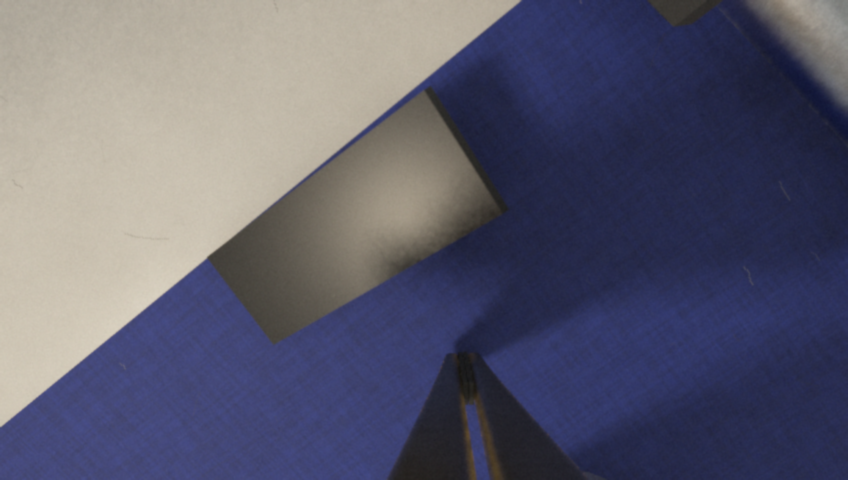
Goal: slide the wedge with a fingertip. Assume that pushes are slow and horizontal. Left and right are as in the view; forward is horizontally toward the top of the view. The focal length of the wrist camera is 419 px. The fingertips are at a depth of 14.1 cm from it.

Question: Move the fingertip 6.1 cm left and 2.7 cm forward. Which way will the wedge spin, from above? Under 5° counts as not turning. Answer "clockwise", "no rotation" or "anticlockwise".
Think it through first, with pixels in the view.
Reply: The push goes from (462, 361) to (276, 282).
In the view, it goes mostly left.
The center of mass is at (375, 211).
The push's line passes below the center of mass.
Pushing left, below the center of mass, turns it clockwise.
Answer: clockwise

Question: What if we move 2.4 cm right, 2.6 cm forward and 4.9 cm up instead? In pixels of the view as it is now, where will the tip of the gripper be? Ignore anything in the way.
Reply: (596, 349)
